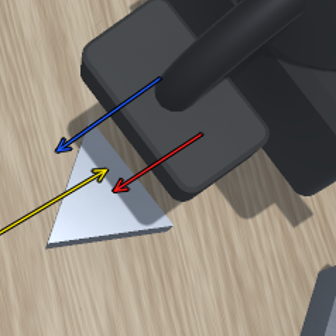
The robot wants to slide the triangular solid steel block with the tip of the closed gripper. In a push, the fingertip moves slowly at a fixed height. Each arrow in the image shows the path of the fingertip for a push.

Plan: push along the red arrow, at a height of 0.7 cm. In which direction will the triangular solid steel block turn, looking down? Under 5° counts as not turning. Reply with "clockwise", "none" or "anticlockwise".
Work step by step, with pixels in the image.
The push goes from (201, 134) to (114, 190).
In the image, it goes mostly left.
The center of mass is at (101, 198).
The push's line passes through the center of mass.
Pushing left, through the center of mass, slides it with almost no turn.
Answer: none
